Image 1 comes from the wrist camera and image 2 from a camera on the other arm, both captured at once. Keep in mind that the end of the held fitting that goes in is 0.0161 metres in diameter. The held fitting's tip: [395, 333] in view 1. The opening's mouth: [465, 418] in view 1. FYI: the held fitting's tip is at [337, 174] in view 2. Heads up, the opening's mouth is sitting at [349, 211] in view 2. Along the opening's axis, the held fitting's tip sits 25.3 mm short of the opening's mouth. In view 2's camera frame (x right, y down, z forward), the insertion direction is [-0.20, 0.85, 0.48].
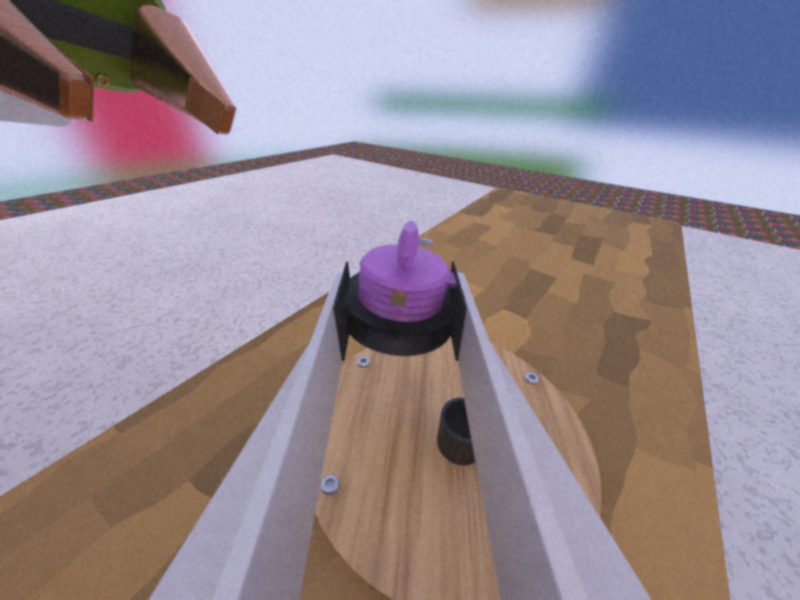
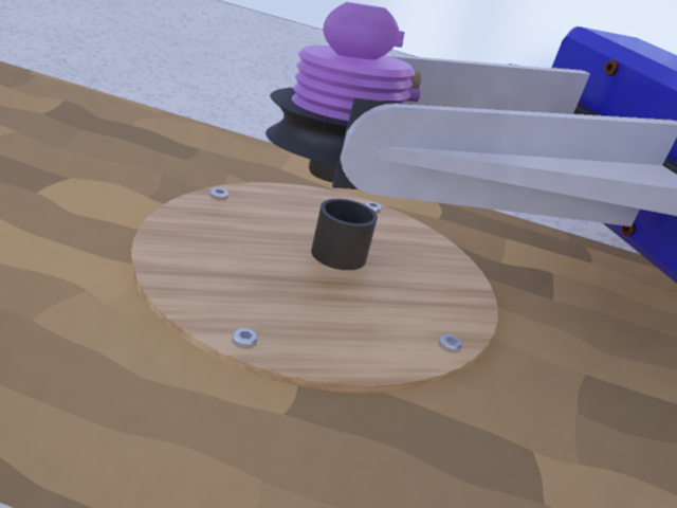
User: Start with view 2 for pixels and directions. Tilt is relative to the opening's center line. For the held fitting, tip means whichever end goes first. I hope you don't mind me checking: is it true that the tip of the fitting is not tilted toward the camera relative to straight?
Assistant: No
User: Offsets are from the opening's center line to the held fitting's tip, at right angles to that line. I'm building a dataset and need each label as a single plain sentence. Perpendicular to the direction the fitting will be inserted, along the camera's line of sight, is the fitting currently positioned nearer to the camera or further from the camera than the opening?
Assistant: It is positioned nearer to the camera.
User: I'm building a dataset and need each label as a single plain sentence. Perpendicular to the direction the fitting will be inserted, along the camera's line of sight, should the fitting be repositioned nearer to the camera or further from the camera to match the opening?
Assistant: It should be repositioned further from the camera.
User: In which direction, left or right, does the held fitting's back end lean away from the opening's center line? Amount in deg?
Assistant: 3° left
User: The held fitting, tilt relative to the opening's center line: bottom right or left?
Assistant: Right
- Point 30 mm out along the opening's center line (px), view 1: [479, 364]
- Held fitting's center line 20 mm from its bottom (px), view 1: [401, 290]
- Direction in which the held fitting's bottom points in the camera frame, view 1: [-0.11, 0.81, 0.57]
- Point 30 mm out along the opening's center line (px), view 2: [369, 125]
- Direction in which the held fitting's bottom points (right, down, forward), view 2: [-0.16, 0.90, 0.41]
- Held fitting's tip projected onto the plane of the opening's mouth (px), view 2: [319, 255]
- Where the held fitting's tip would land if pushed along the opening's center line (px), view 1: [395, 377]
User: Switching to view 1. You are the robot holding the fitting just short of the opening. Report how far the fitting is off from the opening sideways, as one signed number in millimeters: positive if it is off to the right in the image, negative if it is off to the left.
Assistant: -30.2 mm
